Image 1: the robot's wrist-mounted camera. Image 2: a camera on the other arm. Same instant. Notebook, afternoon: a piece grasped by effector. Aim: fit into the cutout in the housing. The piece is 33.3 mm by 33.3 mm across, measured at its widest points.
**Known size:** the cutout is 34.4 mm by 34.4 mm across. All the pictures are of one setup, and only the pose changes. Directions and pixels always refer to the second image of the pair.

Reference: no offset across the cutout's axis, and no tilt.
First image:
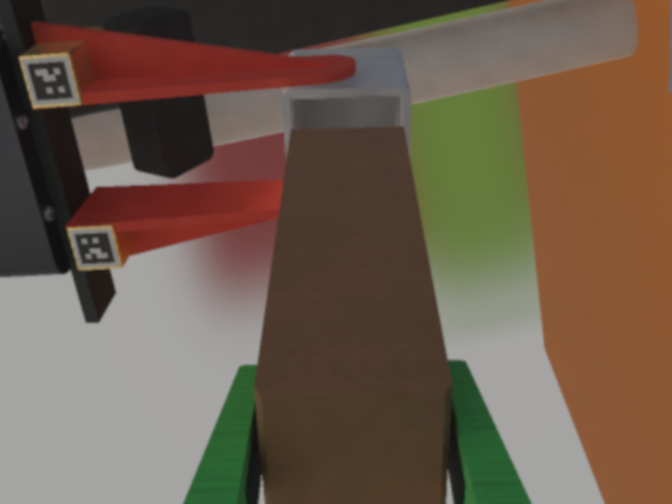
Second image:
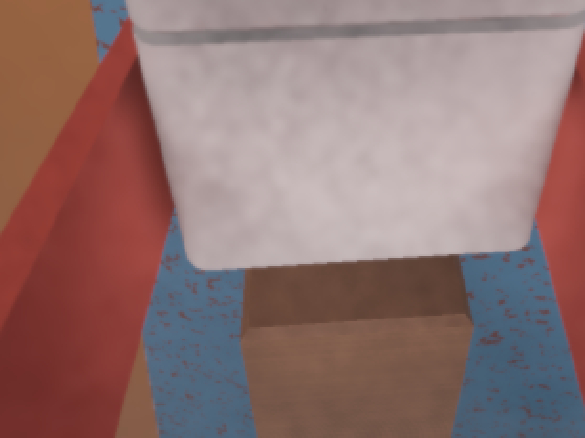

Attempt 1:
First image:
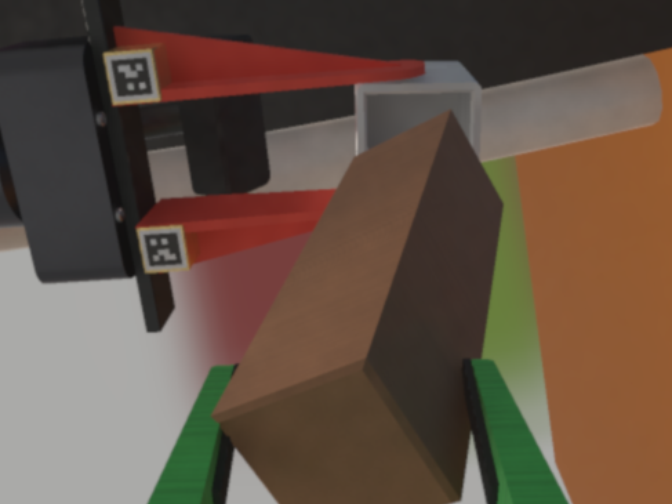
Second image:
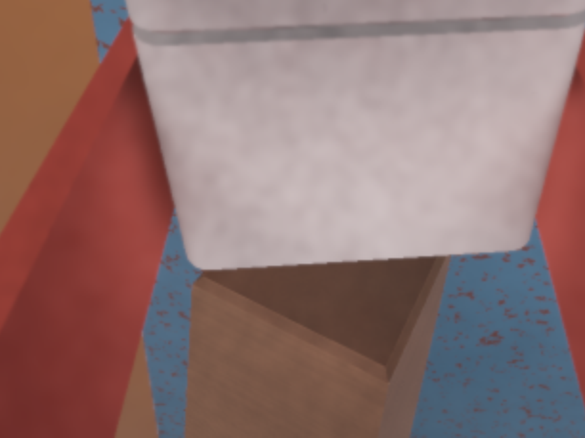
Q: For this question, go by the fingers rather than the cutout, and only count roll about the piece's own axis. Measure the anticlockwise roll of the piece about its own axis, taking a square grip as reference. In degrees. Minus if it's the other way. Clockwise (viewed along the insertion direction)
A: 30
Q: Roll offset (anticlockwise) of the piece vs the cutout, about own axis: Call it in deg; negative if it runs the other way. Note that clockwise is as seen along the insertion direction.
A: 29
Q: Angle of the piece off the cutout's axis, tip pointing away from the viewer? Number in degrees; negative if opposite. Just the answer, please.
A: 14
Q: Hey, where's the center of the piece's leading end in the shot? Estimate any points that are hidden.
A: [334, 252]
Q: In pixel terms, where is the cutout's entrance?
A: [350, 126]
